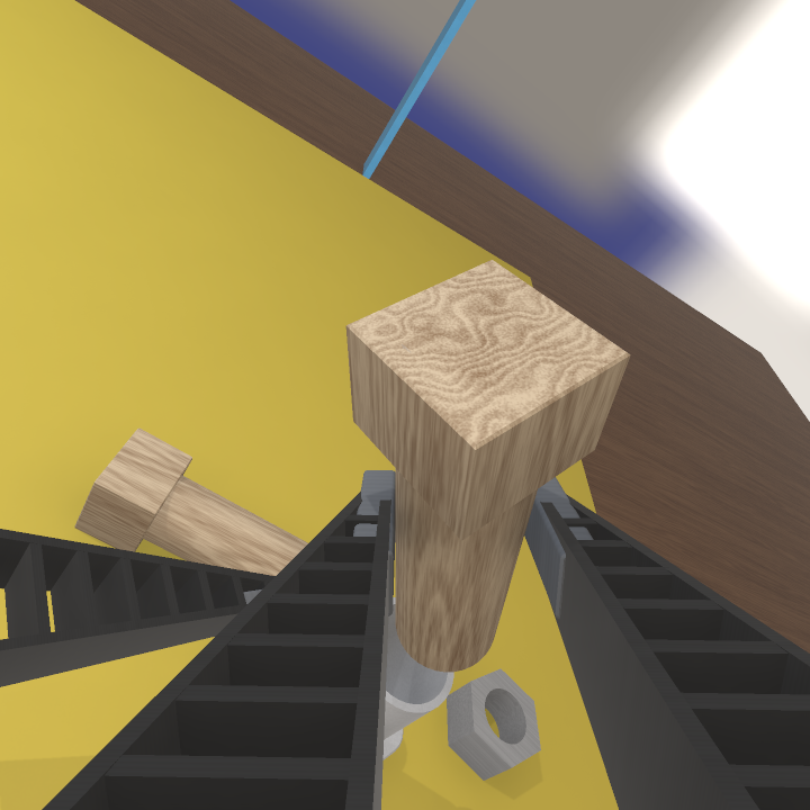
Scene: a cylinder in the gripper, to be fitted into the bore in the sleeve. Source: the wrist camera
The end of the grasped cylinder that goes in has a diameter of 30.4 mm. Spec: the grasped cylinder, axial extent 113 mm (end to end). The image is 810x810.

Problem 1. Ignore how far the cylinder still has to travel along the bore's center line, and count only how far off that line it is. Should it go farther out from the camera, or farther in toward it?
Farther in toward the camera, 6 mm.

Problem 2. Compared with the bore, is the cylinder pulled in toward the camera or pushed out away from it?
Pushed out

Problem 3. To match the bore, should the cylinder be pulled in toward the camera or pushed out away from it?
Pulled in

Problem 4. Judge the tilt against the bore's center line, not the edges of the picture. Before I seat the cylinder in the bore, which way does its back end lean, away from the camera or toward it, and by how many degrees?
Toward the camera, by 28 degrees.

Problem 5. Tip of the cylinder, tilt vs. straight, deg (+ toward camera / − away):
-28°

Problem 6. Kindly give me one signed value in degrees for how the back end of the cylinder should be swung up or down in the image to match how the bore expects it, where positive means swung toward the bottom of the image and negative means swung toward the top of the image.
+17°

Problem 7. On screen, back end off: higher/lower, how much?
Higher, 17°

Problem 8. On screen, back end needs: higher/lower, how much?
Lower, 17°

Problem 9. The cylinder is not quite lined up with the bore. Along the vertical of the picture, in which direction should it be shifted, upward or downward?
Downward

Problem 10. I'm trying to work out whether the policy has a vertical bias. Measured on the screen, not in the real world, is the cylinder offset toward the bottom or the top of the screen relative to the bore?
Top
